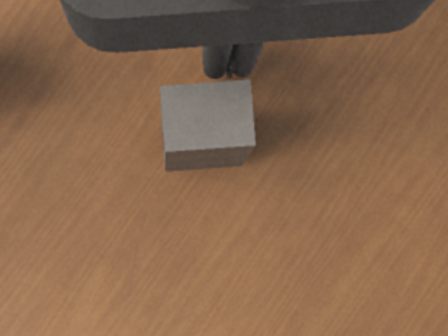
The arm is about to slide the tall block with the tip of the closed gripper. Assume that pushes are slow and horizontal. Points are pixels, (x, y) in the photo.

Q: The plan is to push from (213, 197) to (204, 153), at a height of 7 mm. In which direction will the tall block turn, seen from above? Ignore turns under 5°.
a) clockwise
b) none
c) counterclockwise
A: b
